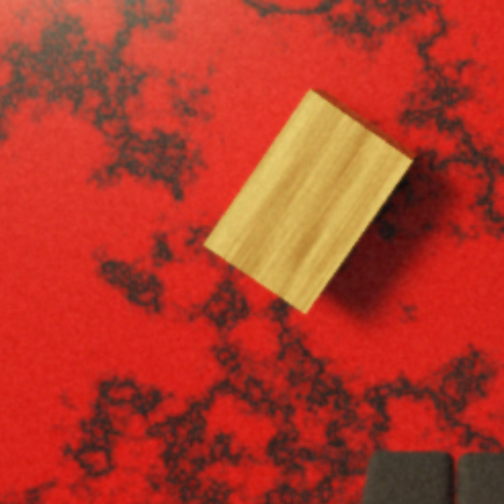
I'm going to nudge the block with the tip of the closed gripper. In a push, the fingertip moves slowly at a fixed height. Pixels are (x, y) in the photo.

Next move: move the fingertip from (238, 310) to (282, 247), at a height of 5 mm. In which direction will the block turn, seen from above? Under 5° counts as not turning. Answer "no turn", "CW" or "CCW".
no turn
